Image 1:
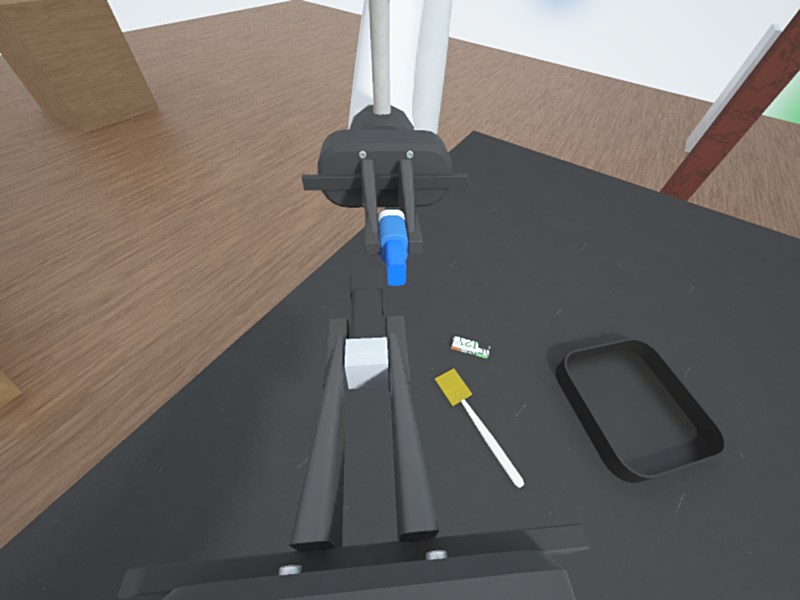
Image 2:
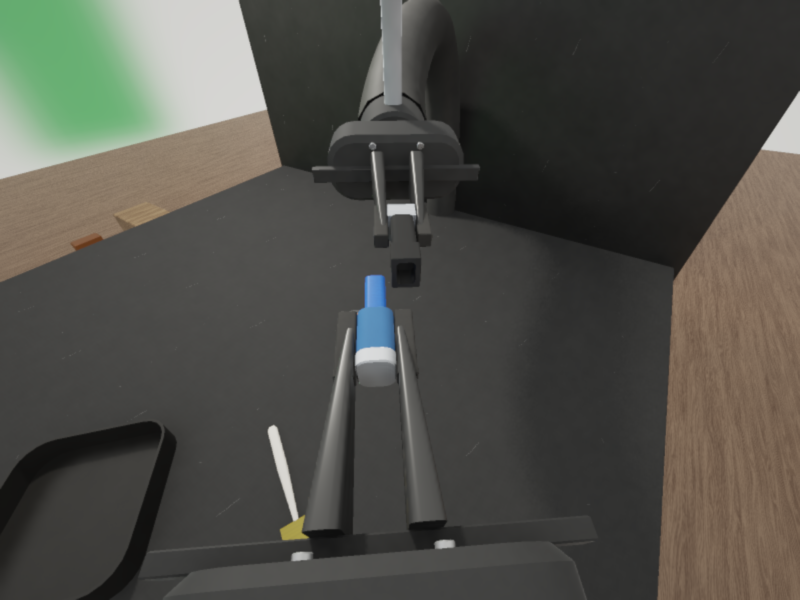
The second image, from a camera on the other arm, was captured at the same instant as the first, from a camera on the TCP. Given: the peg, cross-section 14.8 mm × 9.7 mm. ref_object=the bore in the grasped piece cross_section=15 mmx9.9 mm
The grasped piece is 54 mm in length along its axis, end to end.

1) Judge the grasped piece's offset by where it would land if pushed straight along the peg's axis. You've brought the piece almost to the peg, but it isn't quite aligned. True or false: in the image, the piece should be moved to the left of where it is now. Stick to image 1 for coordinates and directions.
False
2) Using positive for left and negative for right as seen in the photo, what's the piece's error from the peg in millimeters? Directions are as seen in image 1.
+15.9 mm
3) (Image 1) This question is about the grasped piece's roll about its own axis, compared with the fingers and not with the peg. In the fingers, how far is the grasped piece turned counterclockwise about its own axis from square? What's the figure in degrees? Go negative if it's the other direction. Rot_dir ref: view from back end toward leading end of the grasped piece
0
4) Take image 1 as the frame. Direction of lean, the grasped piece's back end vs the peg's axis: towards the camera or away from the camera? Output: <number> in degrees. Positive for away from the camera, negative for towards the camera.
+2
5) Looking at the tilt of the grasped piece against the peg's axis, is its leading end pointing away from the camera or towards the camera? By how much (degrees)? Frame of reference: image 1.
2° towards
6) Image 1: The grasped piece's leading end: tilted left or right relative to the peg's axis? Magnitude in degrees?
0°
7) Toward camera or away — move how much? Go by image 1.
1.6 mm away from the camera.
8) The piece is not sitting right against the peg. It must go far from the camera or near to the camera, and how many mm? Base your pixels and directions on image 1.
Far from the camera, by 1.6 mm.
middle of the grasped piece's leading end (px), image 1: x=367, y=283
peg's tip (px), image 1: x=396, y=275
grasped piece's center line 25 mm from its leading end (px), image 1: x=367, y=321
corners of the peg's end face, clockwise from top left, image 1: x=387, y=264, x=406, y=264, x=405, y=285, x=387, y=285
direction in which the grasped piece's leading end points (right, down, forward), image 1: [-0.08, -0.72, 0.68]
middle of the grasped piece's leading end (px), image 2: x=406, y=273
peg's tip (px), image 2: x=375, y=285
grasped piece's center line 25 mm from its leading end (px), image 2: x=403, y=244
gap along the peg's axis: 6.9 mm
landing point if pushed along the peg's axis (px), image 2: x=407, y=283
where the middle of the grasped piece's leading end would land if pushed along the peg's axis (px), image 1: x=366, y=274
